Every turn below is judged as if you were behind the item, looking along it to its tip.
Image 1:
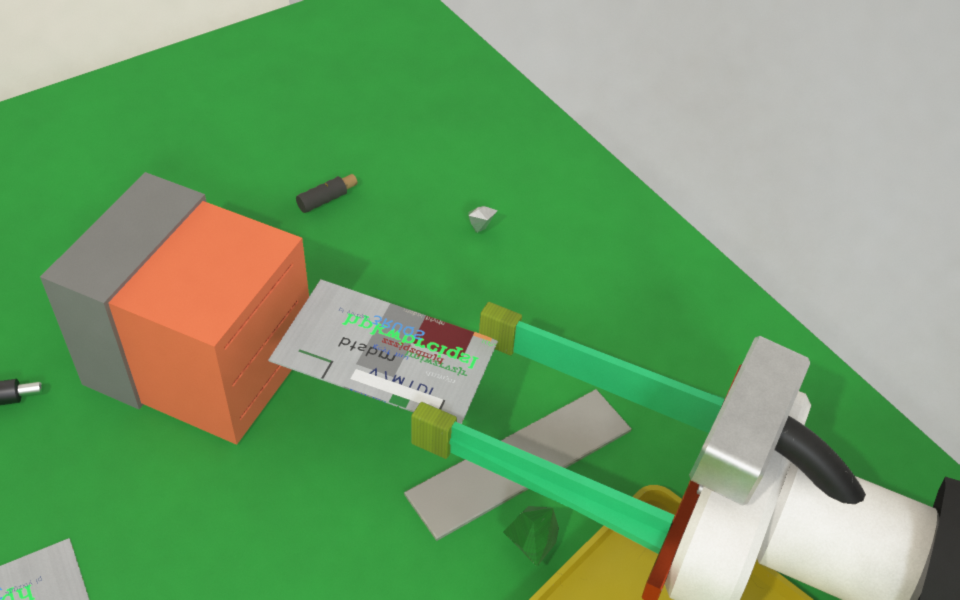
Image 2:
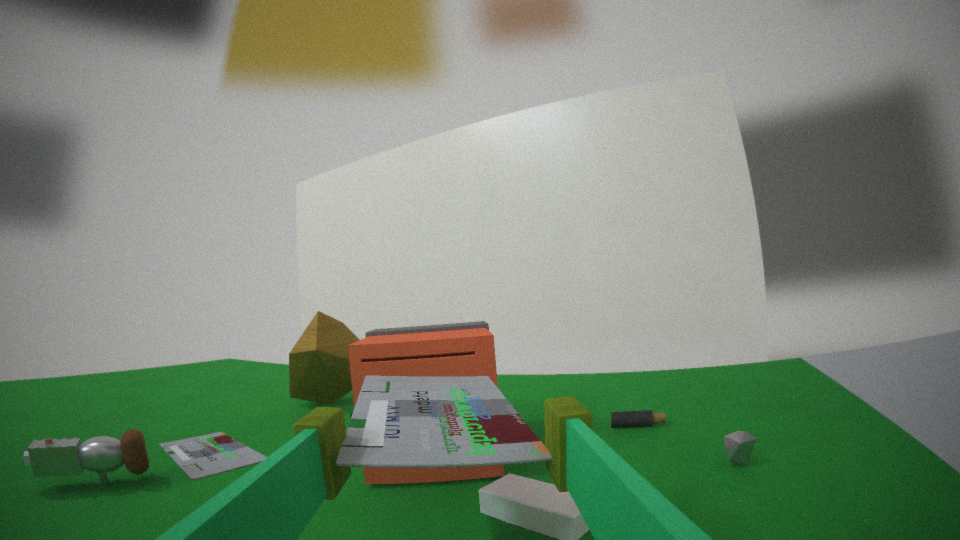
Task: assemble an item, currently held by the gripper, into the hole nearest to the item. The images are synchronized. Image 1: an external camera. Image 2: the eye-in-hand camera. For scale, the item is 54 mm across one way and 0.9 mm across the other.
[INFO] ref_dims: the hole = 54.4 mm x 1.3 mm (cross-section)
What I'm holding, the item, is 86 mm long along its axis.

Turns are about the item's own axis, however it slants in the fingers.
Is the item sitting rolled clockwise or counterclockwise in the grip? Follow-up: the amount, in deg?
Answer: Clockwise, 5 degrees
